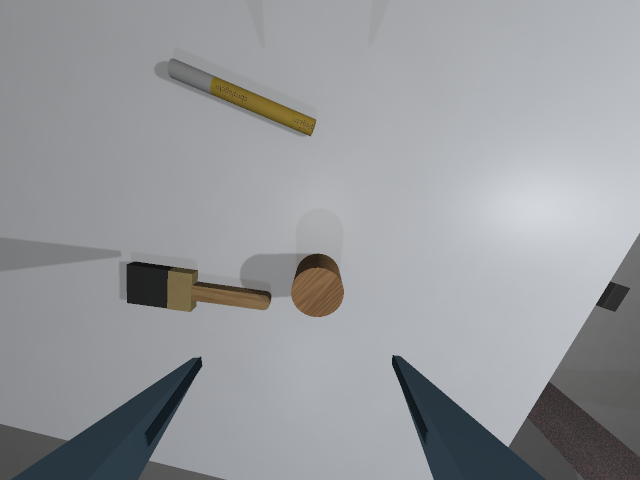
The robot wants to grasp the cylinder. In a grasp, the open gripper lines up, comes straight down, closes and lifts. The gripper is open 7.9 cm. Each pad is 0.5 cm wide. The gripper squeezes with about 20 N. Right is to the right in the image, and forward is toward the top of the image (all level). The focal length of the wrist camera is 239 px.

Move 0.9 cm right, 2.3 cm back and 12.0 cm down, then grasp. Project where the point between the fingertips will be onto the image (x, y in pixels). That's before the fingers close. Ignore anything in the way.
[319, 291]

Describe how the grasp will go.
The fingers miss it, and close on air.

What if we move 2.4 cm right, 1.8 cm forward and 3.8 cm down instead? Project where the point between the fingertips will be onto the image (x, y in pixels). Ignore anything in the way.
[345, 284]

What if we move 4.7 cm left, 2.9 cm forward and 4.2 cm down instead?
[219, 263]

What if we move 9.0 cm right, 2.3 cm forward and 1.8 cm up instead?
[569, 336]
